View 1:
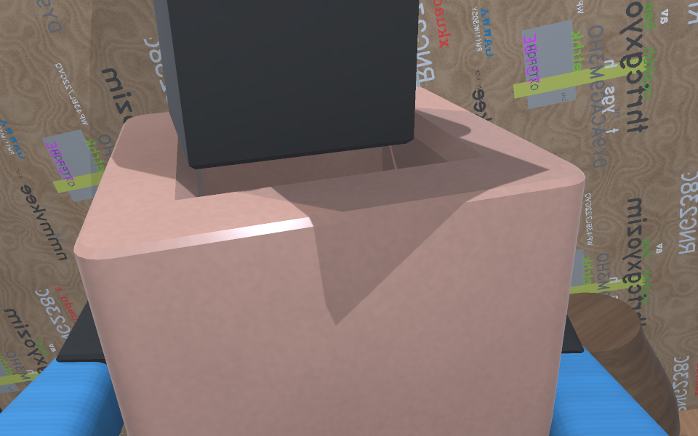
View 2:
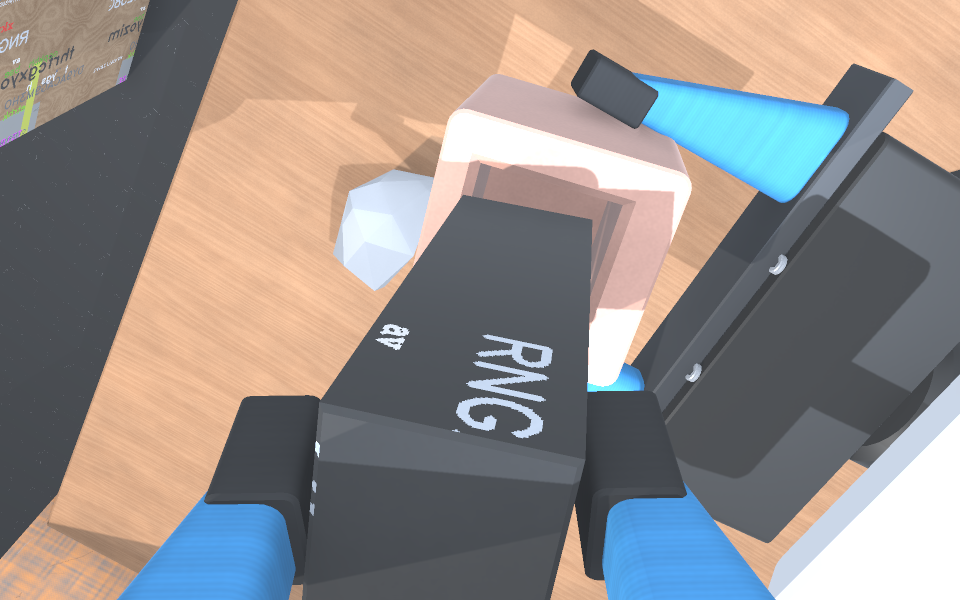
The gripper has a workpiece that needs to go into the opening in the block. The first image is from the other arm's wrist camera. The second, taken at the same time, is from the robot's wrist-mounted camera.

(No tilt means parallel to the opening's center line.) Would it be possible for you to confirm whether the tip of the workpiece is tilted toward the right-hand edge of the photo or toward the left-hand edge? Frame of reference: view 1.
It is tilted toward the left-hand edge.
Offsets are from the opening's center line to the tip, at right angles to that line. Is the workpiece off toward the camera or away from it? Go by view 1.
away
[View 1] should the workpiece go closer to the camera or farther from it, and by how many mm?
closer to the camera, 1.4 mm
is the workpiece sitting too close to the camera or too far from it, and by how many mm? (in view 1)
too far from the camera, 1.4 mm
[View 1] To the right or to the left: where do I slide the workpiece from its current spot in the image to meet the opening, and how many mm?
To the right, 3.6 mm
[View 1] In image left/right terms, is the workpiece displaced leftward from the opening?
Yes
